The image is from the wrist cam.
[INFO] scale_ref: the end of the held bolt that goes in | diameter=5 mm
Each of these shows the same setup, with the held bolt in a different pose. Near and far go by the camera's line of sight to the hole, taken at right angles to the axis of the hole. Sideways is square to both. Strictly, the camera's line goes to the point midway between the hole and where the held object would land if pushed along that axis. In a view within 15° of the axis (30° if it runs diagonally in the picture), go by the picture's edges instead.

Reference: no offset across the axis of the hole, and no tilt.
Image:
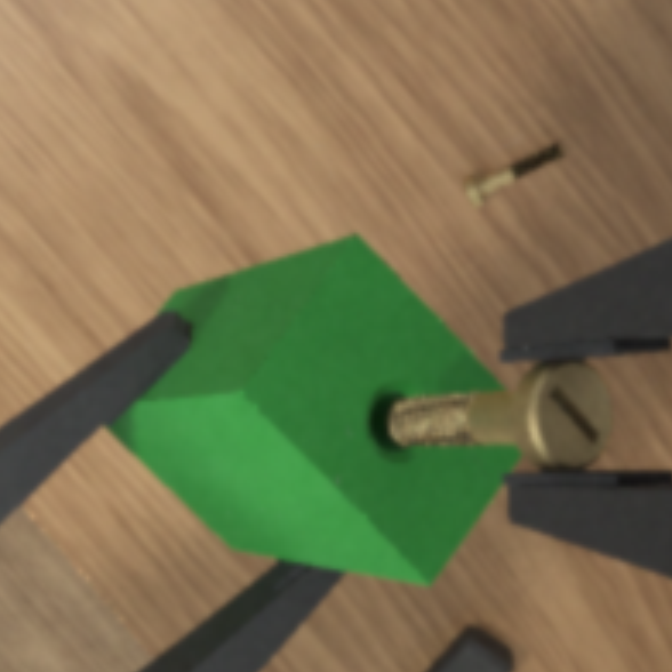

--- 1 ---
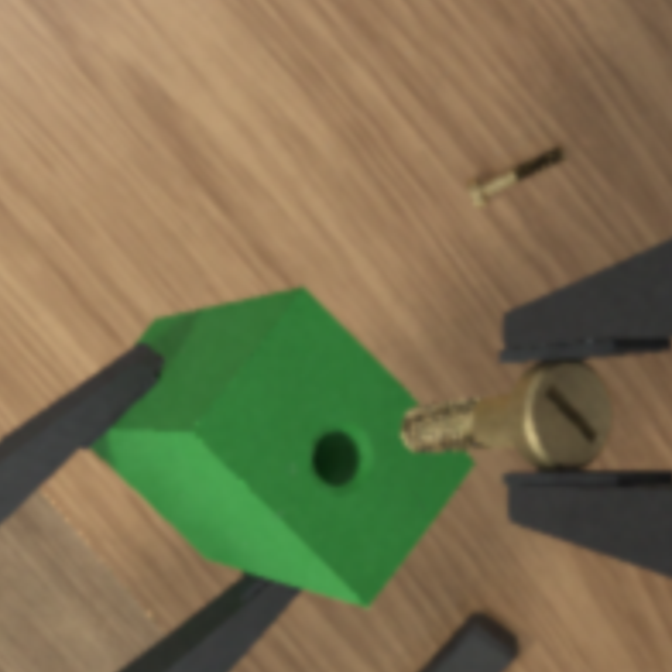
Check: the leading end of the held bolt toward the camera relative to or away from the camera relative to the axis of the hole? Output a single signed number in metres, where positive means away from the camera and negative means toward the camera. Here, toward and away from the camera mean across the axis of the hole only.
0.0013
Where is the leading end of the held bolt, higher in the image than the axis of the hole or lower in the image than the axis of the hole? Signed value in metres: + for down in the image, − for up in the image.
-0.0036

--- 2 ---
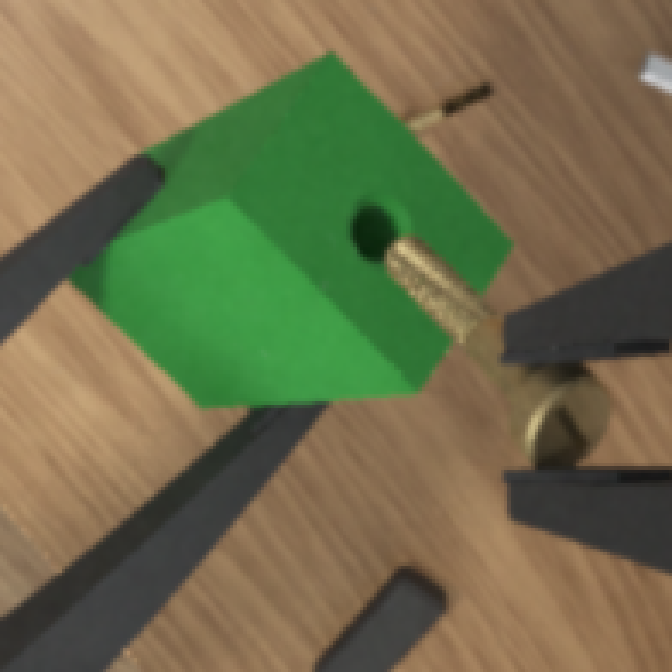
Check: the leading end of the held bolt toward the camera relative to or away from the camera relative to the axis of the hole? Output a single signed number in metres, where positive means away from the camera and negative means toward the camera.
-0.0033
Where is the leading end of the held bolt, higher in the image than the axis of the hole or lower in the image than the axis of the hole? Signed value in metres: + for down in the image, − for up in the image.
0.0030

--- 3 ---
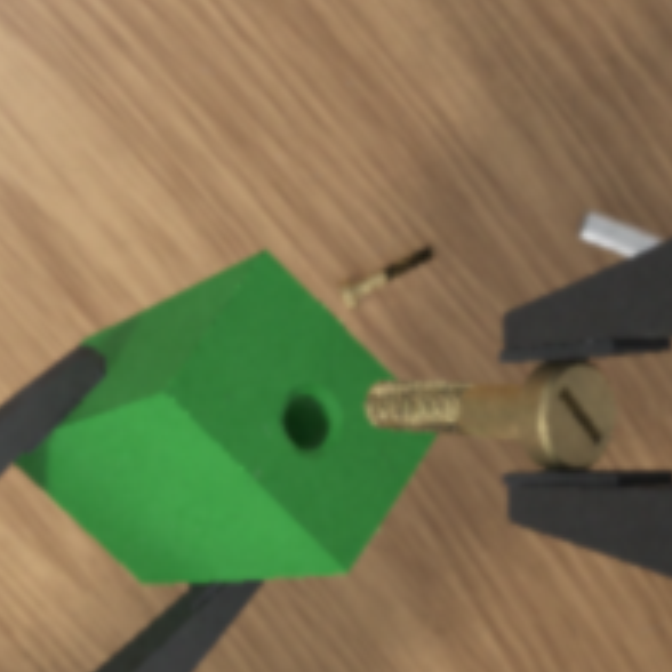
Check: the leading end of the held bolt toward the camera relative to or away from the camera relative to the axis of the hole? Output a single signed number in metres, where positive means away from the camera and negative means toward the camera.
-0.0005
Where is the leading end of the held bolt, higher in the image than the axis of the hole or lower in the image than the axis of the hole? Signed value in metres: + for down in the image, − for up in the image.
0.0002

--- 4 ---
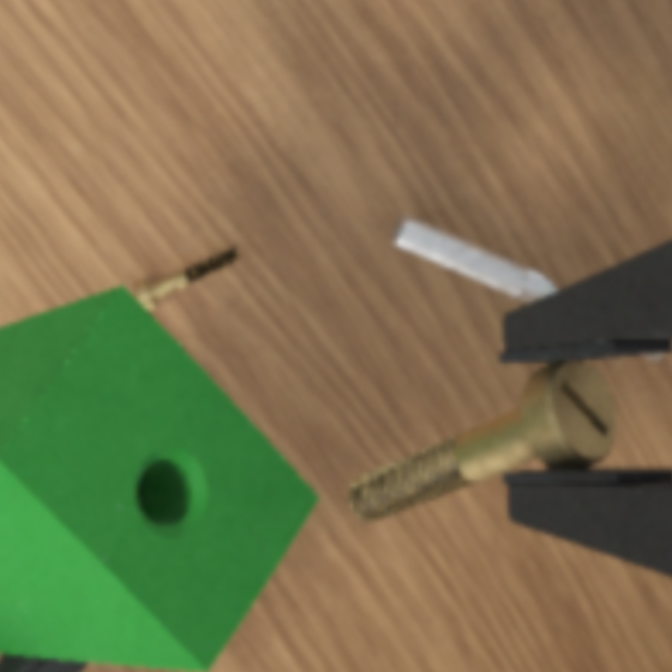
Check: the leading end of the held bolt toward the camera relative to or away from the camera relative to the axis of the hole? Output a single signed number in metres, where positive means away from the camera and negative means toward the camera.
0.0243
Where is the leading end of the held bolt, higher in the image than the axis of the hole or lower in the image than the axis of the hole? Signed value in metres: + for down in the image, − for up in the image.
0.0025

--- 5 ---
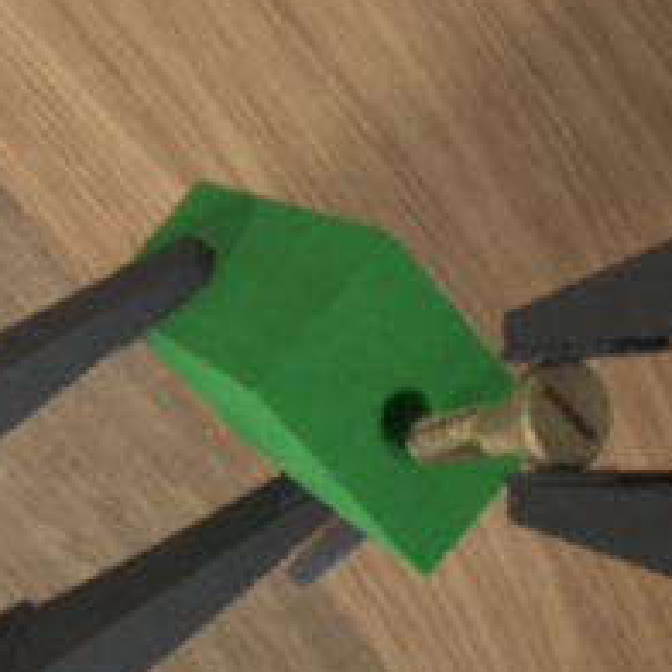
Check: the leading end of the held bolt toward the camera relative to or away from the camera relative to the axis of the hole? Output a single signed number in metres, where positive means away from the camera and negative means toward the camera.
0.0021
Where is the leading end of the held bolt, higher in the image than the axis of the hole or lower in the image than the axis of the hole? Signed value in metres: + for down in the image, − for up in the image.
0.0009

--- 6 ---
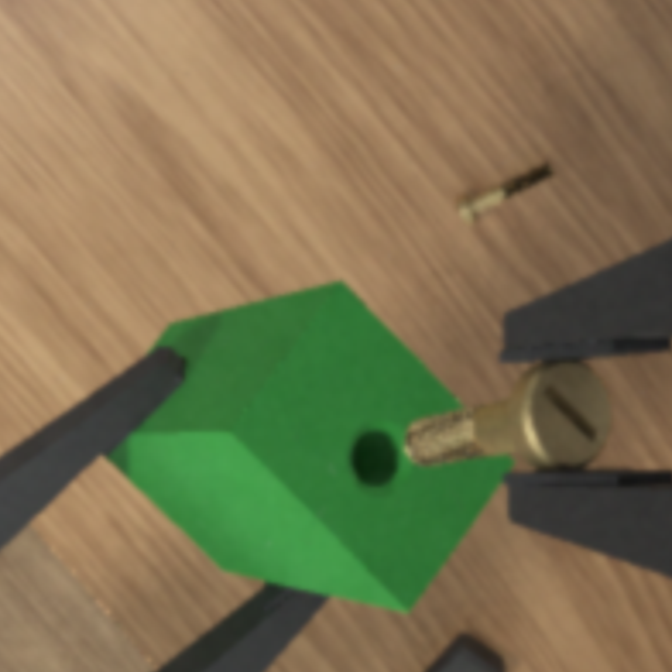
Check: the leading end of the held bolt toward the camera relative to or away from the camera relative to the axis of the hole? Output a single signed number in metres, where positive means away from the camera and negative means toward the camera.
-0.0006
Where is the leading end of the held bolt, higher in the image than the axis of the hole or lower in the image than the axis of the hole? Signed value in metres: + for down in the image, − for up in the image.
-0.0017
